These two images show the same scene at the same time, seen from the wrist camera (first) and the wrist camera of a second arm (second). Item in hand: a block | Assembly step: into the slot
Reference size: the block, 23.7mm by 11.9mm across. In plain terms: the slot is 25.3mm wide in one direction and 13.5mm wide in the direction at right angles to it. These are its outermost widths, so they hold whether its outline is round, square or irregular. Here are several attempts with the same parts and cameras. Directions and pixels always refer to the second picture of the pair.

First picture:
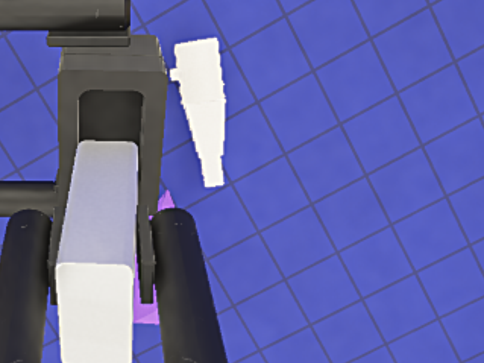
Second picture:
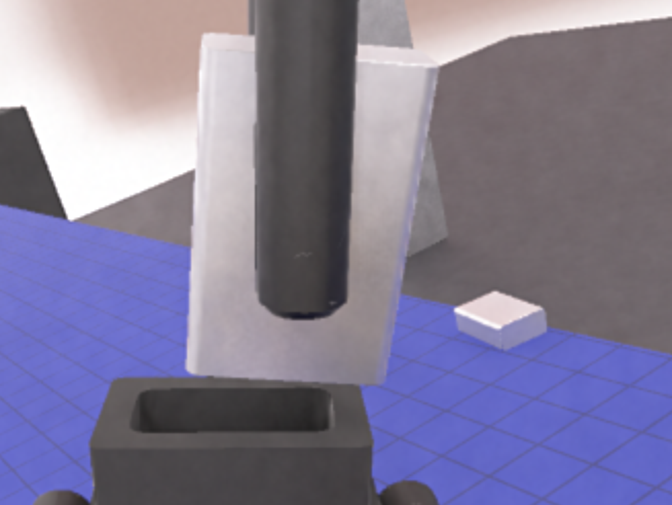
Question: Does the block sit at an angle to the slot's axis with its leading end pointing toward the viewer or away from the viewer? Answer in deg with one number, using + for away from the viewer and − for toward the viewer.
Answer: +4
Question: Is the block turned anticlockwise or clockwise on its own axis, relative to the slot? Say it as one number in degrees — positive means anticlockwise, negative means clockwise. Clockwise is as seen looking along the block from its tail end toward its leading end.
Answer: +2
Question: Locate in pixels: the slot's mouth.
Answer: (232, 409)
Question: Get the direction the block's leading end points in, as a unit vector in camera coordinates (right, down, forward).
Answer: [-0.07, 0.86, 0.51]

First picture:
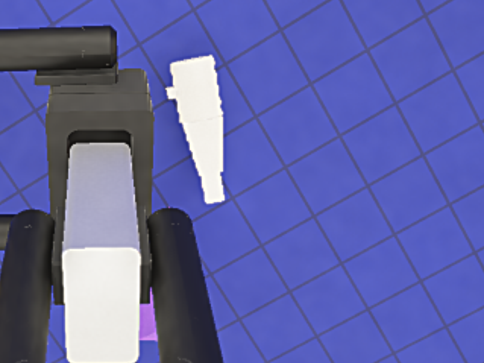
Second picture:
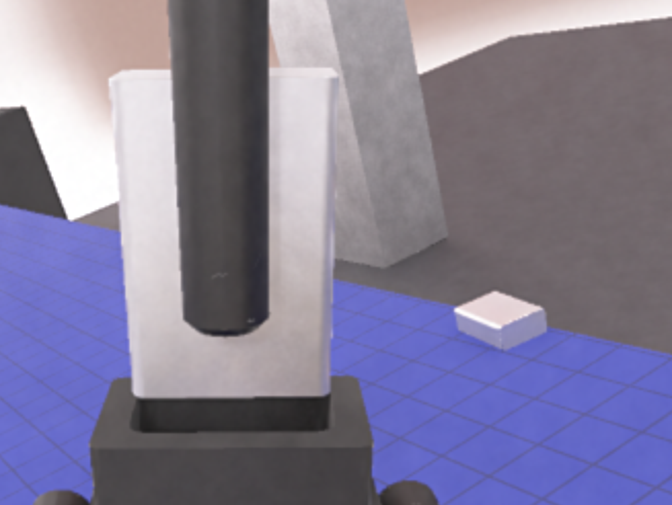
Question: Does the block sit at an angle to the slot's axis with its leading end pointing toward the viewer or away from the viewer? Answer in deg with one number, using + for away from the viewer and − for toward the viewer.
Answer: 0
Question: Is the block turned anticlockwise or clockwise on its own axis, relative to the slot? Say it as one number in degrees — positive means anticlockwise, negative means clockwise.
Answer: 0
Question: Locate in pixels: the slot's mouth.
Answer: (232, 409)
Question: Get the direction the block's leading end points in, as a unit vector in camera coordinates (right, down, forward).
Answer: [0.02, 0.89, 0.45]
